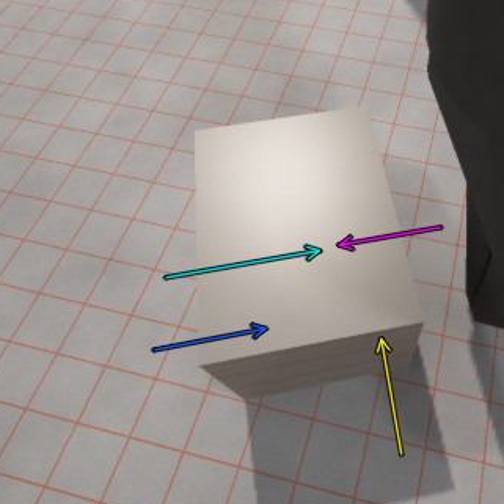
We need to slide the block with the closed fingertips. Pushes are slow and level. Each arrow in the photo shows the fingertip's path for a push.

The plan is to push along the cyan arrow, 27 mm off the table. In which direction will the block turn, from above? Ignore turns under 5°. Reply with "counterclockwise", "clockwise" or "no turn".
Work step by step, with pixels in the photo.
The push goes from (165, 277) to (319, 250).
In the photo, it goes mostly right.
The center of mass is at (305, 253).
The push's line passes through the center of mass.
Pushing right, through the center of mass, slides it with almost no turn.
Answer: no turn
